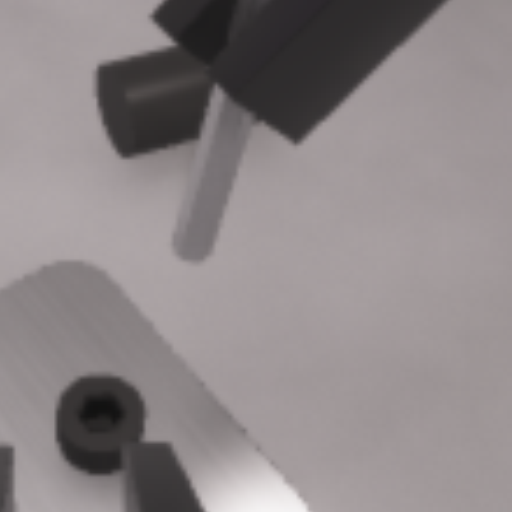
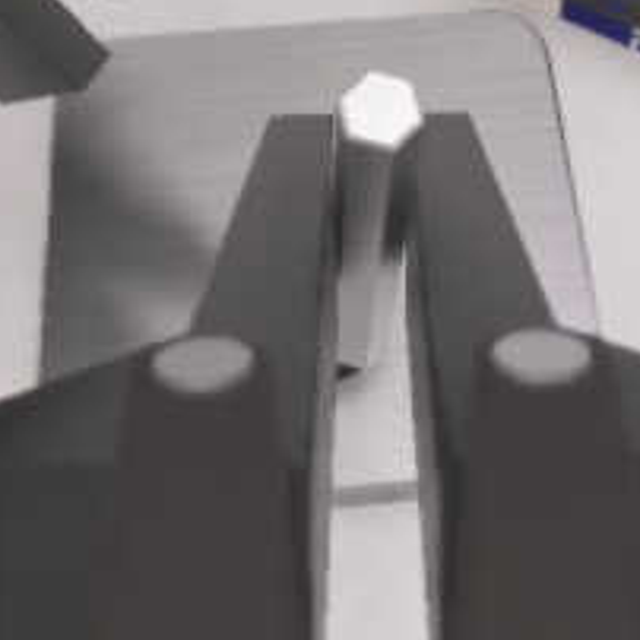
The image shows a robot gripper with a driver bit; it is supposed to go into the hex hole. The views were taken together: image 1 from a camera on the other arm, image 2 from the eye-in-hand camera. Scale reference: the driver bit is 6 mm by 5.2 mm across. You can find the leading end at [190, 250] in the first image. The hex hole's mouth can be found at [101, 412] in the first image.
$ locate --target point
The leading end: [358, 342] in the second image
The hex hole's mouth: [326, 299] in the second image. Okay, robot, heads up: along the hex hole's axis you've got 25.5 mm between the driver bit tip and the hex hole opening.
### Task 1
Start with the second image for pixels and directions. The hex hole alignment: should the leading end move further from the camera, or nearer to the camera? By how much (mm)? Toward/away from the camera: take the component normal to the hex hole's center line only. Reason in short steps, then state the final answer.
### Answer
The second image: leading end at [358, 342], hex hole at [326, 299]
The first image: leading end at [190, 250], hex hole at [101, 412]
Let g be the gap along the axis, d the offset away from the second image's camera, and s the offset to the right in the second image
s ≈ 3.2 mm
In the second image it looks -4.5 mm out along the axis: 0.42 g + 0.91 d - 0.02 s = -4.5
In the first image it looks 23.7 mm out along the axis: 0.49 g - 0.55 d + 0.68 s = 23.7
Solving: g = 25.3 mm, d = -16.6 mm
Answer: Further, 16.6 mm
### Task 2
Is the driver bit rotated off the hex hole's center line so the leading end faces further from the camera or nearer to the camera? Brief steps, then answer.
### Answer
Leading end at [358, 342]
50 mm back along its center line: [375, 166]
If it were straight, that would be at [345, 67]
The difference has a component of 96.1 px nearer to the camera
At about 11.75 px/mm, that's 96.1 / 11.75 = 8.2 mm
Its back end leans asin(8.2 / 50) = 9° that way, so its leading end points further from the camera
Answer: Further
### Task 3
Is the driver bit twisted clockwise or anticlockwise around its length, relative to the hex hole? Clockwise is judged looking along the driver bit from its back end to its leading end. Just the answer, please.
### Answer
Clockwise
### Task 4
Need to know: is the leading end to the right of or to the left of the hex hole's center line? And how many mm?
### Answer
Right, 3.2 mm
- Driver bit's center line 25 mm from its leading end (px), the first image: [230, 114]
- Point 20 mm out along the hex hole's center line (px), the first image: [106, 342]
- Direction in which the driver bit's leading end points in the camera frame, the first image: [-0.14, 0.64, 0.75]
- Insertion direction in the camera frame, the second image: [0.00, 0.62, 0.79]
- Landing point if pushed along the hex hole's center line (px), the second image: [363, 432]
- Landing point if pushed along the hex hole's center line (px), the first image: [174, 347]
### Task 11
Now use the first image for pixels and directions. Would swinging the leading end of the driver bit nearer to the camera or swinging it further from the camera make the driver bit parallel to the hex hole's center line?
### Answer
Further
